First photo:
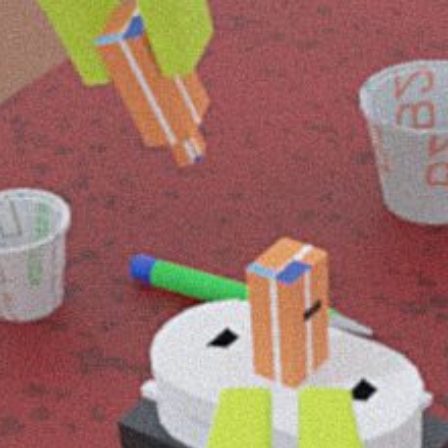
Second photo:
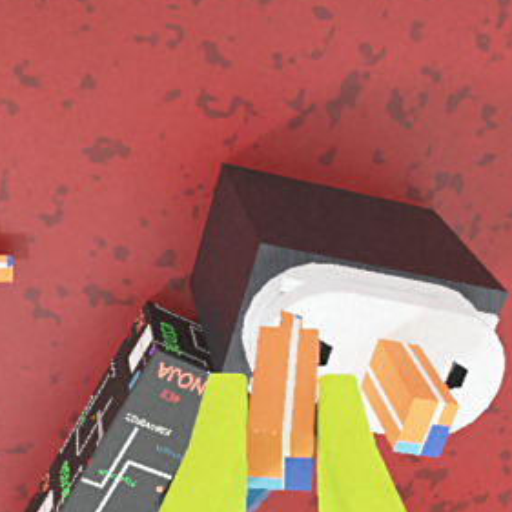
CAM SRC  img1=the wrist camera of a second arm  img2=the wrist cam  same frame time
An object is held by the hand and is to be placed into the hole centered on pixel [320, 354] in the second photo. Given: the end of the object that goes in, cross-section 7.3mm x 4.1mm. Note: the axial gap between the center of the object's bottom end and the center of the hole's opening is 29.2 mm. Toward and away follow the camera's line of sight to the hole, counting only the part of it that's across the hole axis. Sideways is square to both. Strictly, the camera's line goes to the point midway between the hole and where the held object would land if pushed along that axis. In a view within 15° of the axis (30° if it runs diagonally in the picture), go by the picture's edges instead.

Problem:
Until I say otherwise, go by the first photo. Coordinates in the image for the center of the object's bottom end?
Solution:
(194, 155)
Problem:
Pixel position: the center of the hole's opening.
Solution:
(224, 339)
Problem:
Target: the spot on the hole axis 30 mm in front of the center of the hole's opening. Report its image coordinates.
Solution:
(214, 218)
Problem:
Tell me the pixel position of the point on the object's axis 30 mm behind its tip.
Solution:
(136, 39)
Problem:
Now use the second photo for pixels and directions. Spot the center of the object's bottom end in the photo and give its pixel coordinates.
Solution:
(291, 324)
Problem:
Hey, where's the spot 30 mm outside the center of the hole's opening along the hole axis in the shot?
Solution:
(356, 428)
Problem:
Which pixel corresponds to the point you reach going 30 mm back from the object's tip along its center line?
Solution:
(281, 441)
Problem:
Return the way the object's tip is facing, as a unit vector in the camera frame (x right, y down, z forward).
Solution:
[0.06, -0.67, 0.74]
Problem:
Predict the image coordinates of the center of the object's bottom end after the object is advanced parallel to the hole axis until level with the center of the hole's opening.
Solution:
(261, 259)
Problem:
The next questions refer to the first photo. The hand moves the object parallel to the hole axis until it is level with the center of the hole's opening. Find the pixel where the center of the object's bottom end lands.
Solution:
(205, 268)
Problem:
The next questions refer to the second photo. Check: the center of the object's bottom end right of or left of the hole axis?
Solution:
left
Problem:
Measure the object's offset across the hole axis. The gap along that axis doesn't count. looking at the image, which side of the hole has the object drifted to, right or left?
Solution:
left
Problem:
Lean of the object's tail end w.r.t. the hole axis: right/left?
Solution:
left
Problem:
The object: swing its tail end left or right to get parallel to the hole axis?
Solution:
right
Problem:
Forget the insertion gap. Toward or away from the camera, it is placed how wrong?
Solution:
Too much toward the camera
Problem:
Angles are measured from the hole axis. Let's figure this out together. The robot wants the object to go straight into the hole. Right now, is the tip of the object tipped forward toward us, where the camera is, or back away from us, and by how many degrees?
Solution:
Forward toward us, 5 degrees.
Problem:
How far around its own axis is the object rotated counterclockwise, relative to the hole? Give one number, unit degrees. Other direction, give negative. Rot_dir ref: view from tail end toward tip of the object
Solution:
17
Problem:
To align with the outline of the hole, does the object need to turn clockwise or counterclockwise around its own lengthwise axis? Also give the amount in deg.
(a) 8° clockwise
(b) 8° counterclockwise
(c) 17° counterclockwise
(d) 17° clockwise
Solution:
d
